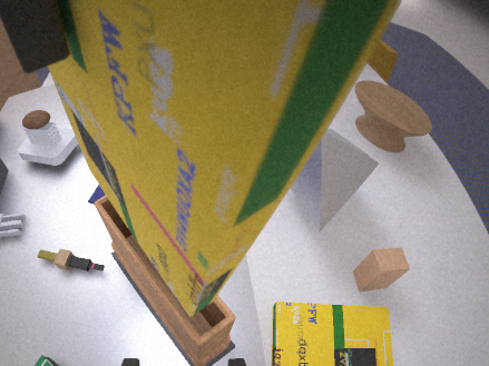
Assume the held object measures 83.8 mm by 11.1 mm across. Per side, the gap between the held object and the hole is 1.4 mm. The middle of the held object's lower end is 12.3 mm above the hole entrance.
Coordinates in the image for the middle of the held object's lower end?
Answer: (144, 229)
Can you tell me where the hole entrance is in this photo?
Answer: (154, 252)
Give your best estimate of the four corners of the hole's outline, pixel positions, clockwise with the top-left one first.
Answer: (100, 202), (122, 189), (226, 316), (199, 336)
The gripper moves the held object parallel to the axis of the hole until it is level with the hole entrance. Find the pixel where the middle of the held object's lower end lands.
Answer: (148, 244)
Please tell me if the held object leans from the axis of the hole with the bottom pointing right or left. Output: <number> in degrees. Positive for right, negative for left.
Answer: -1
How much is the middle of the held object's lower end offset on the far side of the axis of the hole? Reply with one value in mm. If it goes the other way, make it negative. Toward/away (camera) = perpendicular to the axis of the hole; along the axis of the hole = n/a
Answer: +5.2
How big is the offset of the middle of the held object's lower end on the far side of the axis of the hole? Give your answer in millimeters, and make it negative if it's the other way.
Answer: +5.2
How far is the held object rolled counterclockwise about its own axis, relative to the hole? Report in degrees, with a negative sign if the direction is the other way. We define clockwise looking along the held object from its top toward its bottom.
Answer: -1
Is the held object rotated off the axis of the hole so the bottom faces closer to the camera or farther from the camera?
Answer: farther
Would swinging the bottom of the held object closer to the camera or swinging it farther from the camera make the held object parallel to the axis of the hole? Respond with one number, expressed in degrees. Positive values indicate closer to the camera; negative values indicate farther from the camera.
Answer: +11
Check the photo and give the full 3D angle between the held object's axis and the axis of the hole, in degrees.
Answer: 11 deg
